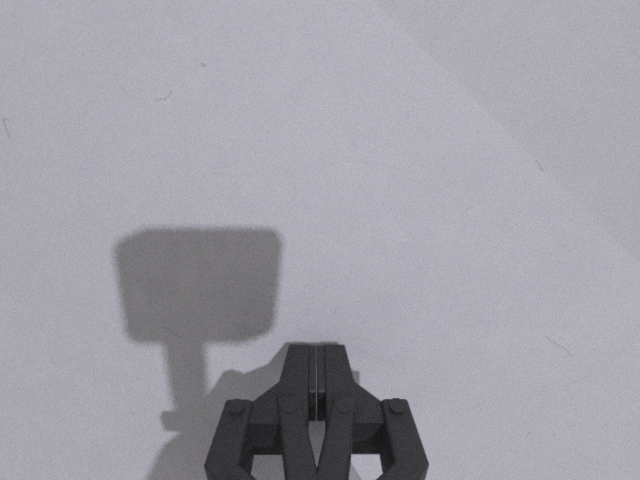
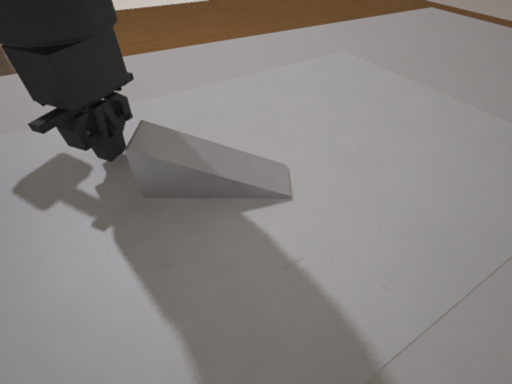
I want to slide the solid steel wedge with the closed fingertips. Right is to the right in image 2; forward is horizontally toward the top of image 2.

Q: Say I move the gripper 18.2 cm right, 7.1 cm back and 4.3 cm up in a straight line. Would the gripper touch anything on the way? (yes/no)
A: yes
